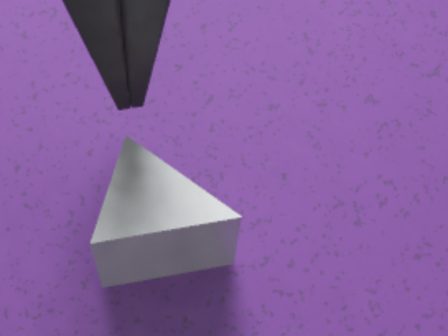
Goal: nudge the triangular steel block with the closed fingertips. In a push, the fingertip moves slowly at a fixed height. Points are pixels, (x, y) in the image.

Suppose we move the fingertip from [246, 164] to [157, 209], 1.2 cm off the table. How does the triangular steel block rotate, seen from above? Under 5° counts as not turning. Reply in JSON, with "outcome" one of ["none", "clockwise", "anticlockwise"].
{"outcome": "anticlockwise"}
